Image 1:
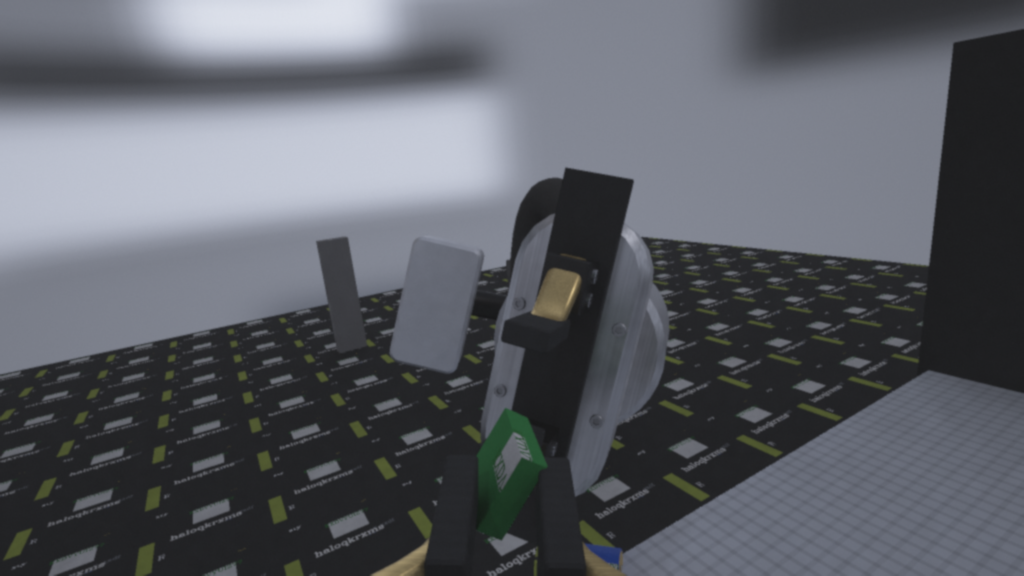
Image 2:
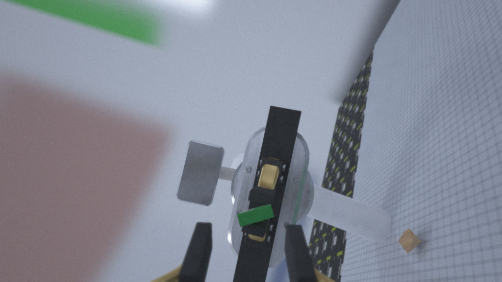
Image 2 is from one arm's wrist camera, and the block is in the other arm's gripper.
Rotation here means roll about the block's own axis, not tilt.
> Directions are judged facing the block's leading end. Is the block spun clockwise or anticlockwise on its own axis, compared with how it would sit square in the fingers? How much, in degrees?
anticlockwise, 28.7°
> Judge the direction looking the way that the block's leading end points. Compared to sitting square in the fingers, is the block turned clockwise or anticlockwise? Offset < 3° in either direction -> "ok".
clockwise
